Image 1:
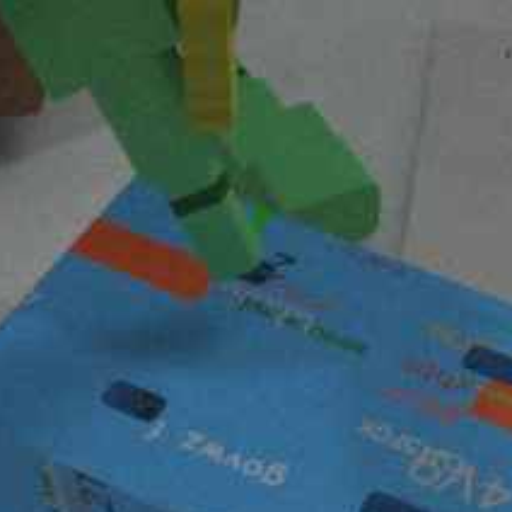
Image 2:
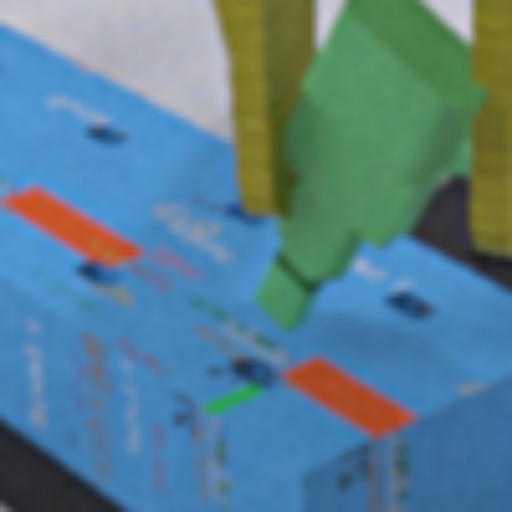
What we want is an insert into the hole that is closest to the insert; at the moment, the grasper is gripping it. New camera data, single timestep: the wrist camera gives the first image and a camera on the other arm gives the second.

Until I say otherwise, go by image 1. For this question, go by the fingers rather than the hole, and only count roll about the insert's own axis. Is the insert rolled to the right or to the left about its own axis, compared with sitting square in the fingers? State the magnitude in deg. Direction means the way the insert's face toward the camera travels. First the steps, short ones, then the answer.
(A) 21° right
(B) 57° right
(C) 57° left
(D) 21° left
Across its bottom, its midline runs from (215, 274) to (262, 259)
Square in the fingers, that would run from (213, 280) to (264, 253)
So it's rolled about 21° to the left
=> D
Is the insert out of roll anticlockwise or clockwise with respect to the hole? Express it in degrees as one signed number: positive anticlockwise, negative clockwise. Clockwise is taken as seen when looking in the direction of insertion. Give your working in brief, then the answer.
Across its bottom, its midline runs from (215, 274) to (262, 259)
Matched to the hole, that would run from (218, 270) to (260, 263)
So it's rolled about 11° anticlockwise
=> 11
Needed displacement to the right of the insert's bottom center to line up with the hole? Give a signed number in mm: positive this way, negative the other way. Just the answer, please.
0.6
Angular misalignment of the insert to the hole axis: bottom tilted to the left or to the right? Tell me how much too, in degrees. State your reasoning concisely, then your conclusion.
Bottom at (238, 267)
20 mm back along its center line: (125, 57)
If it were straight, that would be at (226, 50)
The difference has a component of 103.9 px to the left
At about 11.86 px/mm, that's 103.9 / 11.86 = 8.8 mm
Its back end leans asin(8.8 / 20) = 26° that way, so its bottom points to the right
=> Right, 26°
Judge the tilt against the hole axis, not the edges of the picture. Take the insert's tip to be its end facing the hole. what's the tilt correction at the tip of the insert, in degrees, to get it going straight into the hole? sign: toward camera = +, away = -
-13°
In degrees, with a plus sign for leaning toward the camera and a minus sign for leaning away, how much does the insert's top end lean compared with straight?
-13°
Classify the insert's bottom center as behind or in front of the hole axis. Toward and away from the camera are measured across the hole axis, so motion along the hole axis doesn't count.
In front
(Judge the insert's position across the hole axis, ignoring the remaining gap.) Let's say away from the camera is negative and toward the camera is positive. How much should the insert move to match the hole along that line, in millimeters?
-5.7 mm
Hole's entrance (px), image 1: (244, 266)
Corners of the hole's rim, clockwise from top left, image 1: (227, 246), (279, 266), (261, 287), (209, 266)
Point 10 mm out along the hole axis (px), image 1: (239, 173)
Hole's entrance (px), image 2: (257, 373)
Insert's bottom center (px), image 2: (278, 310)
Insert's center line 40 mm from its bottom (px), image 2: (414, 56)
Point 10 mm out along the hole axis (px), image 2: (253, 290)
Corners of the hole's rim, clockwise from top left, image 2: (225, 367), (252, 355), (289, 379), (262, 391)
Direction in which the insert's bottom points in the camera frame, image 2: [-0.37, 0.51, 0.78]
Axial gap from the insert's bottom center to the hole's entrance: 4.5 mm
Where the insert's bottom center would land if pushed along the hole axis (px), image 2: (279, 347)
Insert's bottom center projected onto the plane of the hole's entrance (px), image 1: (241, 306)
